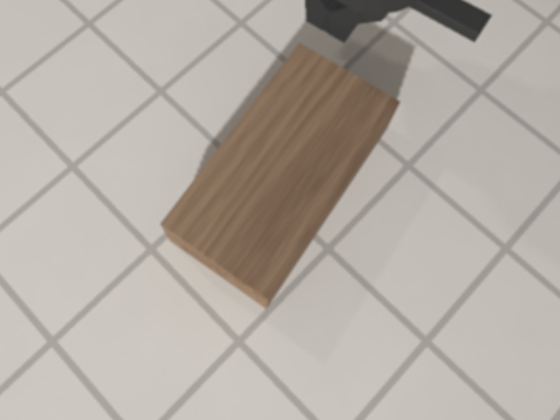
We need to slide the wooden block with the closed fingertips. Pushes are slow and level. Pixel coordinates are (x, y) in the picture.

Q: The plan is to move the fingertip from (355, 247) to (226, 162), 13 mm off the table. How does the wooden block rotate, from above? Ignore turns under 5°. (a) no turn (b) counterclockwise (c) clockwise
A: c
